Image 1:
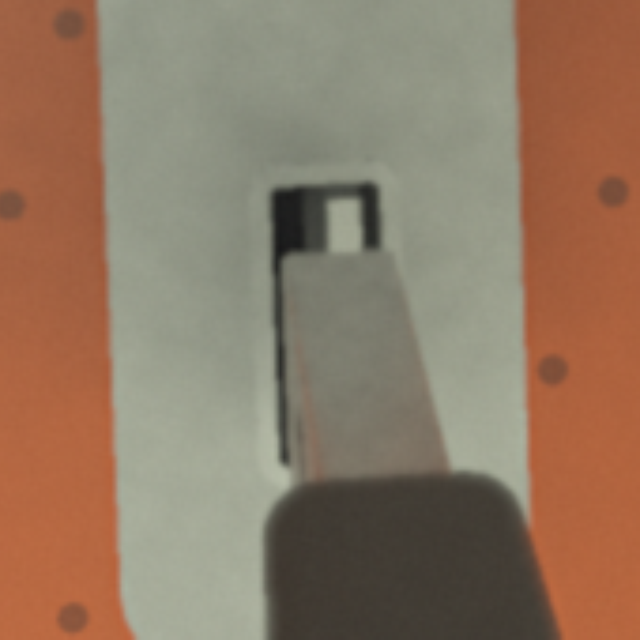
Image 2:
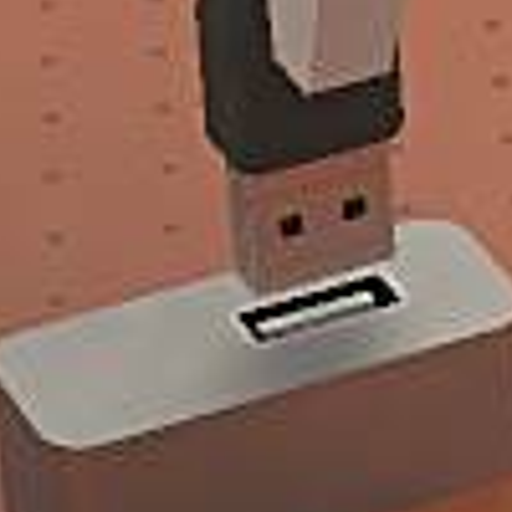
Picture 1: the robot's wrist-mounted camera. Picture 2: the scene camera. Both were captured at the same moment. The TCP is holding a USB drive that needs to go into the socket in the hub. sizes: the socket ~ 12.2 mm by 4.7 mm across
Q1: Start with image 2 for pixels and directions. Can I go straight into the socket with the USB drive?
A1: Yes. It's lined up and straight, so push it straight in.
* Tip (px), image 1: (342, 395)
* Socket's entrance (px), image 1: (329, 324)
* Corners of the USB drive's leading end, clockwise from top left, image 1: (281, 251), (393, 245), (403, 539), (291, 545)
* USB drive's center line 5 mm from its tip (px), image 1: (362, 498)
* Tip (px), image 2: (316, 265)
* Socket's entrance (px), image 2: (319, 308)
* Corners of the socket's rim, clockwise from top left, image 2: (235, 315), (378, 273), (402, 302), (259, 344)
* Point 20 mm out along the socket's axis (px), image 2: (303, 89)
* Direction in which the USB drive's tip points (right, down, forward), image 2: [0.04, 0.86, 0.52]
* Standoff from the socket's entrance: 4.0 mm
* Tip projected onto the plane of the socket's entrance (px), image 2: (319, 308)
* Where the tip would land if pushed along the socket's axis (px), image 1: (329, 323)
